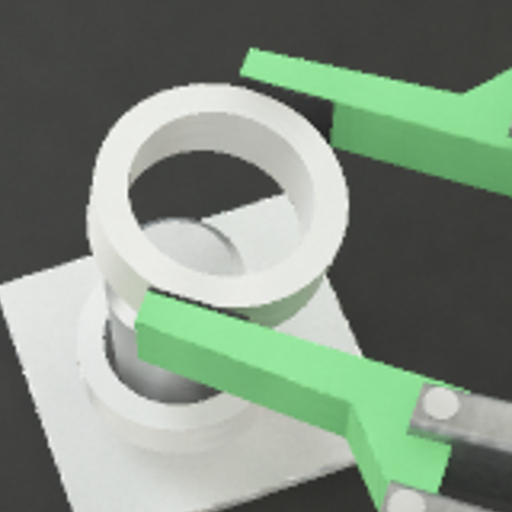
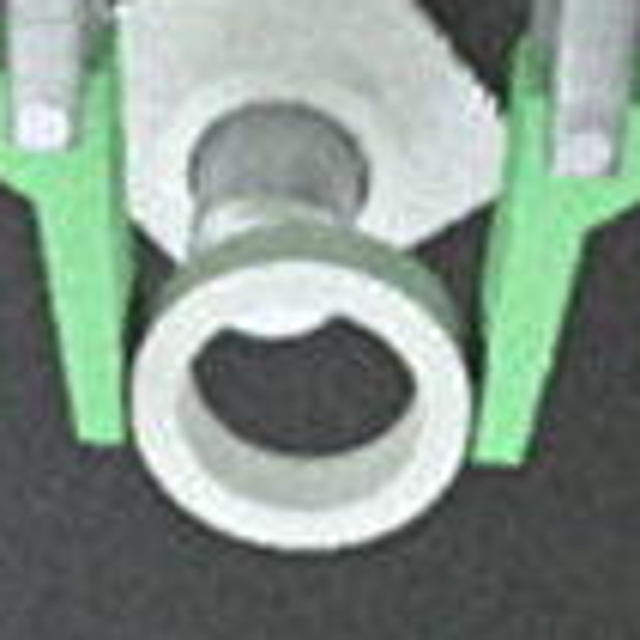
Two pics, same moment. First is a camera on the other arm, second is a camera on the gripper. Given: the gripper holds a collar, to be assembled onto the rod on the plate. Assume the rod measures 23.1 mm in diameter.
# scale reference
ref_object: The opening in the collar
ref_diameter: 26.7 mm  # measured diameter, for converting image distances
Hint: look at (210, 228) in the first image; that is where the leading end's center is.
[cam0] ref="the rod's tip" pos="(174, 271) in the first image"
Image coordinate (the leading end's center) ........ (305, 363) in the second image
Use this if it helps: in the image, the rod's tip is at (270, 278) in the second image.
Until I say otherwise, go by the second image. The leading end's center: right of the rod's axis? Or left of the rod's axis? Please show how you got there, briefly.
Leading end at (305, 363), rod at (270, 278)
Gap along the axis ≈ 24.9 mm
Pushed straight on, it lands at (312, 227)
Its miss has a component of 38.0 px right
Scale that way ≈ 7.84 px/mm
Offset = 38.0 / 7.84 = 4.8 mm
Answer: right
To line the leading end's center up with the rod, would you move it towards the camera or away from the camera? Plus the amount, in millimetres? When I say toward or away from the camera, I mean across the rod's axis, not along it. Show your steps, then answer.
The second image: leading end at (305, 363), rod at (270, 278)
The first image: leading end at (210, 228), rod at (174, 271)
Let g be the gap along the axis, d the offset away from the second image's camera, and s the offset to the right in the second image
s ≈ 4.8 mm
In the second image it looks 9.1 mm out along the axis: 0.64 g + 0.77 d - 0.02 s = 9.1
In the first image it looks 5.8 mm across the axis (right is positive): -0.9 d - 0.43 s = 5.8
Solving: g = 24.9 mm, d = -8.7 mm
Answer: 8.7 mm away
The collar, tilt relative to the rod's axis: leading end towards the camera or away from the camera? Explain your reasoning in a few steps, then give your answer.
If it were straight, the collar would be seen about 43° from end-on
It's seen about 33° from end-on
Its rear end leans 43 - 33 = 10° towards the camera, so its leading end points away from the camera
Answer: away
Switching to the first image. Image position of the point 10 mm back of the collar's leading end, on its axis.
(222, 192)
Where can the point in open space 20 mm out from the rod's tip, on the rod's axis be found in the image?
(168, 203)
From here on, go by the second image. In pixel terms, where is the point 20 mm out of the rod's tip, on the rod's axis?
(261, 386)
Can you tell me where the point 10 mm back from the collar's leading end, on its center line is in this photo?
(299, 414)
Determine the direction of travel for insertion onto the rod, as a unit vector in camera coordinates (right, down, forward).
[0.06, -0.66, 0.75]
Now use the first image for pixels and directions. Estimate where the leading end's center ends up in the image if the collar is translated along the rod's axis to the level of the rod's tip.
(213, 312)
